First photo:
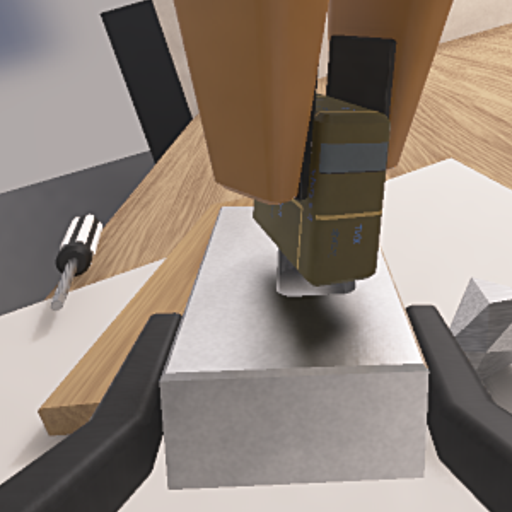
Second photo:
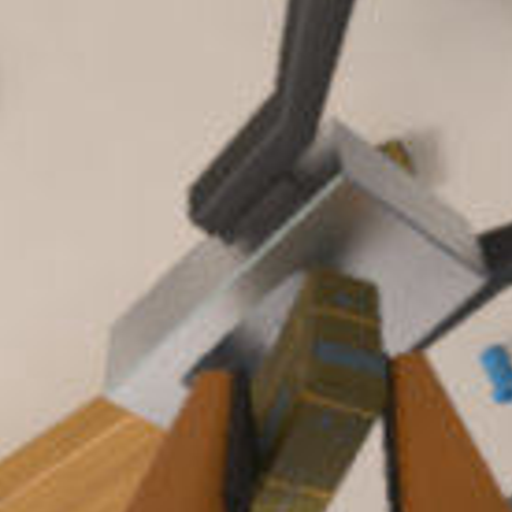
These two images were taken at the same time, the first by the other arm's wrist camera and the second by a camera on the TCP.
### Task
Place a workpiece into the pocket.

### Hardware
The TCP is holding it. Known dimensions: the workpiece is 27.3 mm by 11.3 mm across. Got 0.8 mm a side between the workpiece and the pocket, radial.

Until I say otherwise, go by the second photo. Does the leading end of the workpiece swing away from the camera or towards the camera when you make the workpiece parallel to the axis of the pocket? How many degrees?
Towards, 1.6°
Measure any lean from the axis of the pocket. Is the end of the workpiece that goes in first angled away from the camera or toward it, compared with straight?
away
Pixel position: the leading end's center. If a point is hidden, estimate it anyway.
[313, 337]
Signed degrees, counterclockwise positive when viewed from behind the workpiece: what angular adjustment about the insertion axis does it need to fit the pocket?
-21.7
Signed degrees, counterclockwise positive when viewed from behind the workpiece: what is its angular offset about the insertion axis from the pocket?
+21.7
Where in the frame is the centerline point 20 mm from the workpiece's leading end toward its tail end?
[313, 437]
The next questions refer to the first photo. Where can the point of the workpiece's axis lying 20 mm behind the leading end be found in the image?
[316, 127]
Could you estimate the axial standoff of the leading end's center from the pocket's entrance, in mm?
5.5 mm
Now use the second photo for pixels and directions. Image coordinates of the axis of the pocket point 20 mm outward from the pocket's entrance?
[273, 443]
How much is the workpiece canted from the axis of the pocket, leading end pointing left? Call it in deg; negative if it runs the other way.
-5.2
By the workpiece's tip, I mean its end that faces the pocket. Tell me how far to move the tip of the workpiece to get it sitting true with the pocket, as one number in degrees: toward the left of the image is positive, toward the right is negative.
5.2°
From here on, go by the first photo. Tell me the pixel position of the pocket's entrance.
[312, 251]
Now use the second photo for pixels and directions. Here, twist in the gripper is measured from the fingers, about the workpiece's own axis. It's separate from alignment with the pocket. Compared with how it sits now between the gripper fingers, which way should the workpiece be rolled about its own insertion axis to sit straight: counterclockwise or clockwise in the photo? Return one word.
counterclockwise
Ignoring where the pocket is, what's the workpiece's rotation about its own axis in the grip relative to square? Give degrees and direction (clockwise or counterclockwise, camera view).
26.7° clockwise
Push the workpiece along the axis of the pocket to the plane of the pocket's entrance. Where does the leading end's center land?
[310, 313]
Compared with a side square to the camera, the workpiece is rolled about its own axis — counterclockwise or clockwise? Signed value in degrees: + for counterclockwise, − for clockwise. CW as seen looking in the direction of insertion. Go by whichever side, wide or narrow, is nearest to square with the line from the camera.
-21.5
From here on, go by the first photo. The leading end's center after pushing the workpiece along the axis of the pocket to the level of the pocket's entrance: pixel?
[307, 277]
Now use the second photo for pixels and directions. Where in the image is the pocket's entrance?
[265, 344]
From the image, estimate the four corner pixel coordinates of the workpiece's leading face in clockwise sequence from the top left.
[316, 266], [374, 283], [311, 403], [255, 388]
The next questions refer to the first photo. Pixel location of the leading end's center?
[307, 246]
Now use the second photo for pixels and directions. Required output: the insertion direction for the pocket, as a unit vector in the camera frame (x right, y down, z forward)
[-0.19, -0.46, 0.86]
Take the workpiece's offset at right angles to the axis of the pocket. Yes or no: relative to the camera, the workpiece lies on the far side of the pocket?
No
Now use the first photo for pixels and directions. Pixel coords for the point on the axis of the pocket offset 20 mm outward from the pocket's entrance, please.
[312, 146]
